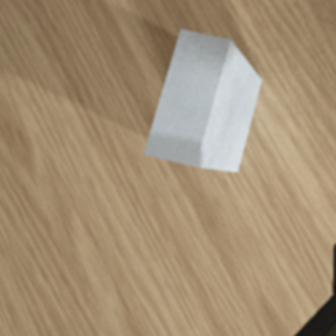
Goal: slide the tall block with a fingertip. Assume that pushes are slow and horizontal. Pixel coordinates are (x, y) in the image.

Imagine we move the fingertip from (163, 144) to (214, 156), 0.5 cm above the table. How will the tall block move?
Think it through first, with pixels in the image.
In the image, it goes mostly right.
The center of mass is at (213, 110). Projected to the push's height, it's at (229, 120).
The push's line passes below the center of mass.
Pushing right, below the center of mass, turns it counterclockwise.
Answer: It slides, and turns counterclockwise by about 30° (seen from above).
